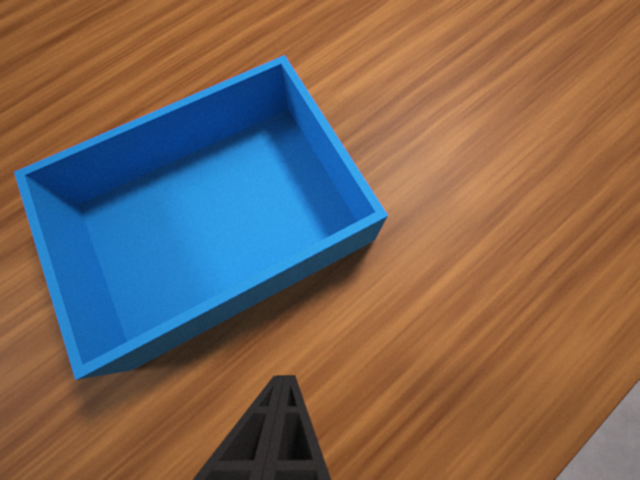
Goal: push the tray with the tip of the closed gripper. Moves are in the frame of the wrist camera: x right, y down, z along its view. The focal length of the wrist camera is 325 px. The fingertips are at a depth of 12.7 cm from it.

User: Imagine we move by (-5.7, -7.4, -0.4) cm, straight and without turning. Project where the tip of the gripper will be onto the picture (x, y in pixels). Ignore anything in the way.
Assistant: (133, 201)

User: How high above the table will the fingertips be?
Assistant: 6.0 cm

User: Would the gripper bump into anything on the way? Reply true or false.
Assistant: false
